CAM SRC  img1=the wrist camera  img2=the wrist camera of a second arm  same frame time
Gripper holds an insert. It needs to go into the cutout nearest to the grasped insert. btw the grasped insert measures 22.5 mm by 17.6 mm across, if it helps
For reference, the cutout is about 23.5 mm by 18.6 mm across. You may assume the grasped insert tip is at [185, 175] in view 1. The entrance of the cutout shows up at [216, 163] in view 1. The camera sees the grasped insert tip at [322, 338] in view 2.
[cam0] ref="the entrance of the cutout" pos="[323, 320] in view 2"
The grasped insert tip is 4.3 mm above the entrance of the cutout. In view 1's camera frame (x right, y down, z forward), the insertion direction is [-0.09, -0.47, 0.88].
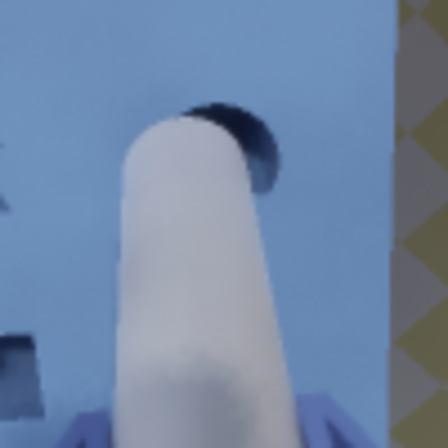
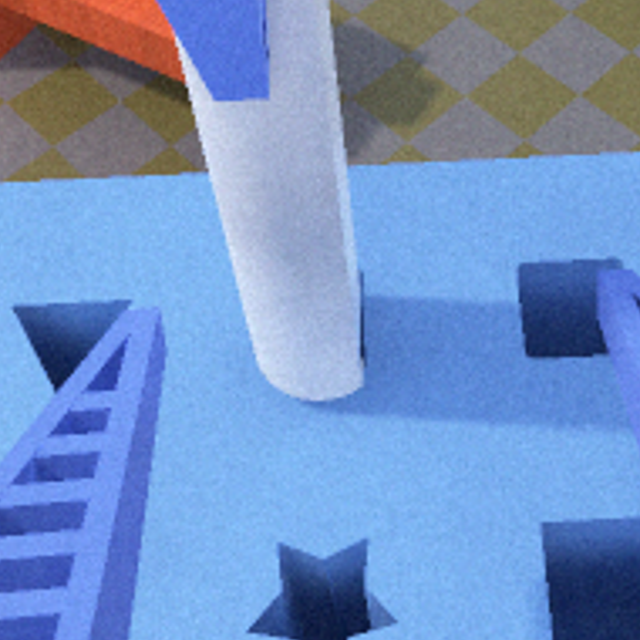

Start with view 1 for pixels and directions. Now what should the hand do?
Move the insert 0.0060 m right. Then guide it straight in.
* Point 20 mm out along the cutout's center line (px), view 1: [223, 210]
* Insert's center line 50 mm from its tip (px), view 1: [196, 315]
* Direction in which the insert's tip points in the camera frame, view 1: [-0.09, -0.47, 0.88]
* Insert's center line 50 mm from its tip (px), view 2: [291, 154]
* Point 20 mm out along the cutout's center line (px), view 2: [313, 255]
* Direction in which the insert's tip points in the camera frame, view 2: [0.01, 0.62, 0.78]
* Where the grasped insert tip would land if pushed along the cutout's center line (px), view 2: [324, 351]
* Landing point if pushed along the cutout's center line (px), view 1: [184, 166]

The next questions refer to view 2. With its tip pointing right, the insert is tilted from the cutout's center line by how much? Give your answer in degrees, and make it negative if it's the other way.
0
